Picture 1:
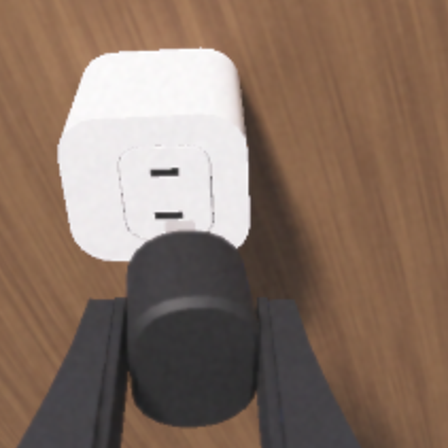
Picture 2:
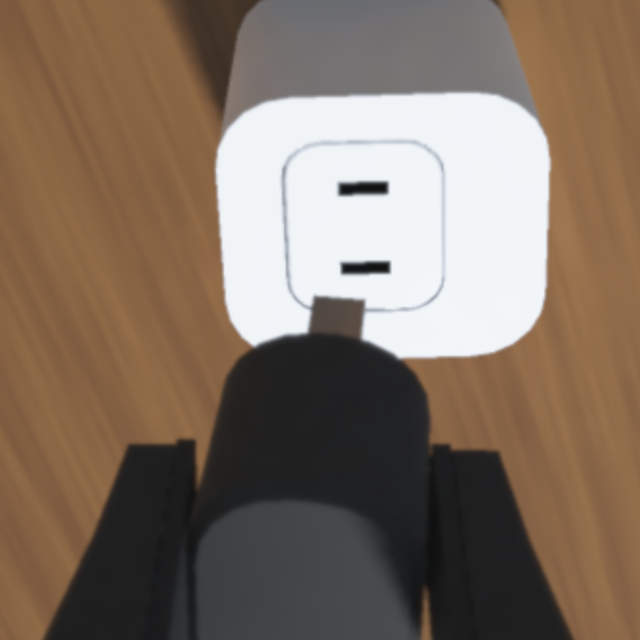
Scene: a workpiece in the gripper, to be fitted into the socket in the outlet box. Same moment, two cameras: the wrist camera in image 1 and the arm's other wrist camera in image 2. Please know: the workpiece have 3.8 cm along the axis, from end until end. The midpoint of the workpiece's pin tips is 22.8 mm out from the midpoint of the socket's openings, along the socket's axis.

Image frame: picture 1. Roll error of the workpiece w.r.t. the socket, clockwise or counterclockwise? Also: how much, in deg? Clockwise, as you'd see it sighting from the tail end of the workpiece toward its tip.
3° clockwise
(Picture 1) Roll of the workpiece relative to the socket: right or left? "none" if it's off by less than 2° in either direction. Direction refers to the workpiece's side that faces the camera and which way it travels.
Right
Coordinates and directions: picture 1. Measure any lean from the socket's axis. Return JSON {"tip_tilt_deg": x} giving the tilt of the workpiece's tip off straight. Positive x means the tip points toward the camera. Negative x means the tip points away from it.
{"tip_tilt_deg": -3}
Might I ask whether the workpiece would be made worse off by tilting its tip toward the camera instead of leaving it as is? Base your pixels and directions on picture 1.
No
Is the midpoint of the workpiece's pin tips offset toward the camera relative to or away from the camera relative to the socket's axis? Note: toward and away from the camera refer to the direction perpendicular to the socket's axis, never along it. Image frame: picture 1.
Toward
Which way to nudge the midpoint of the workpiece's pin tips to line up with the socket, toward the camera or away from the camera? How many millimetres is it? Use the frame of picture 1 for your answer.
1.8 mm away
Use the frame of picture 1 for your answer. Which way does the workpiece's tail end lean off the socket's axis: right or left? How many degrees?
5° right
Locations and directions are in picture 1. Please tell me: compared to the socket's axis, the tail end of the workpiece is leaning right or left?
Right
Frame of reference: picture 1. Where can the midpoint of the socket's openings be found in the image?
(166, 194)
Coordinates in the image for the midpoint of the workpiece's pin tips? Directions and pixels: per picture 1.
(179, 247)
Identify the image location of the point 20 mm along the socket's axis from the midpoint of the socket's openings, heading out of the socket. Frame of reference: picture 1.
(163, 245)
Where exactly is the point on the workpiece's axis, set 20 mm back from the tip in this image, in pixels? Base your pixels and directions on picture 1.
(187, 306)
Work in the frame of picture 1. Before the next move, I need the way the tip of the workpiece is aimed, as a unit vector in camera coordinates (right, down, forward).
[-0.09, -0.31, 0.95]
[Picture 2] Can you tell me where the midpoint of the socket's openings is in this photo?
(364, 228)
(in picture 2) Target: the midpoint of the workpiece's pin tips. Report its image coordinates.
(338, 342)
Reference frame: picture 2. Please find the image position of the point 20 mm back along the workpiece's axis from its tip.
(321, 469)
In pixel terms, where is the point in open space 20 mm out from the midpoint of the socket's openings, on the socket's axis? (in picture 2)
(368, 318)
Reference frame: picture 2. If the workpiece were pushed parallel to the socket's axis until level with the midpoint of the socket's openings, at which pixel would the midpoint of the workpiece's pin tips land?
(337, 237)
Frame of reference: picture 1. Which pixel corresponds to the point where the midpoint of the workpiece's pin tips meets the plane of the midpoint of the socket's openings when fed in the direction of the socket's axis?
(182, 189)
